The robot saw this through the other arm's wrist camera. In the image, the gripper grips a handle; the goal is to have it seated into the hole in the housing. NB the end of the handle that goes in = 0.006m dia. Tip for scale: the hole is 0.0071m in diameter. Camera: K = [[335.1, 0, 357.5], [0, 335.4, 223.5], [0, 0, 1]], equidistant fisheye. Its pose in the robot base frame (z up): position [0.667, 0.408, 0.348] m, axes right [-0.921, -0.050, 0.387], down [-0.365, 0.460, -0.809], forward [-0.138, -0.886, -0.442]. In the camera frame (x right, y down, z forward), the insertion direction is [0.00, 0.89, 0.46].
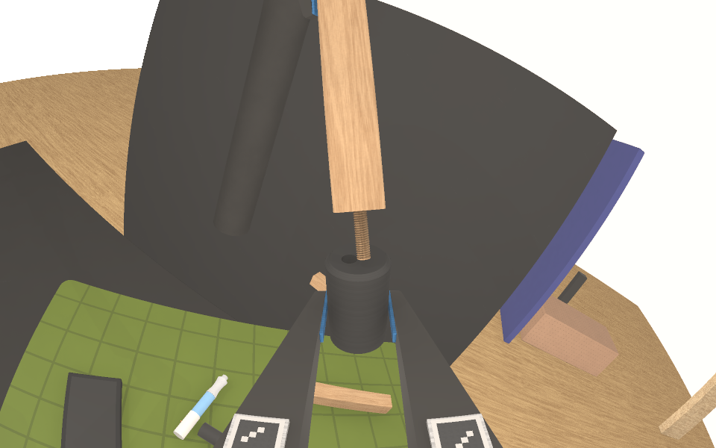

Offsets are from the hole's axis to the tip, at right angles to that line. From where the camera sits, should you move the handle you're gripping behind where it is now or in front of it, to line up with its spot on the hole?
Behind
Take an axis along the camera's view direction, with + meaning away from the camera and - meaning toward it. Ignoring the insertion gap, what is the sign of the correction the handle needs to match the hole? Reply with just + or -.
+
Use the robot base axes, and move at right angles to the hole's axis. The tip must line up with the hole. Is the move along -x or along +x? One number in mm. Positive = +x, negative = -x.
5.9
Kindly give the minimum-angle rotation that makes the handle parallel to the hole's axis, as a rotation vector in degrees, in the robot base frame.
[-16, -6, 7]
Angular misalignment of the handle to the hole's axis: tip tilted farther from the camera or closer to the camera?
Closer
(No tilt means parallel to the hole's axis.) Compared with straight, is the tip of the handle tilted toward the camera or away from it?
The tip is tilted 18° toward the camera.
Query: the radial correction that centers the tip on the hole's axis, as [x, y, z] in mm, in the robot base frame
[5.9, -4.3, -2.5]
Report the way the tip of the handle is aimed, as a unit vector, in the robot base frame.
[-0.46, 0.30, -0.84]
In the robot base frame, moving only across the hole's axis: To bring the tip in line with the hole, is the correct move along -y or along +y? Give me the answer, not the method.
-y
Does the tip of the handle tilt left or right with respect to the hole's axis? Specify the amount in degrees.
5° right
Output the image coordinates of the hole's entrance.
(349, 258)
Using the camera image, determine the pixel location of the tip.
(363, 258)
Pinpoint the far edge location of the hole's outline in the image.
(349, 254)
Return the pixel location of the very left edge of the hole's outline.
(341, 258)
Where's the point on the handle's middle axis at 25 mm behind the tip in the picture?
(358, 199)
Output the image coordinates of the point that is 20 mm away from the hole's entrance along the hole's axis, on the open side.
(348, 218)
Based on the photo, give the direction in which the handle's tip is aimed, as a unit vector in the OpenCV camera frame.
[0.09, 0.98, 0.17]
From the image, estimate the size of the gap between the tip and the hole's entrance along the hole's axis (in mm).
3.4
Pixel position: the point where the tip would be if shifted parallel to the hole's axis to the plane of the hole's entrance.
(363, 264)
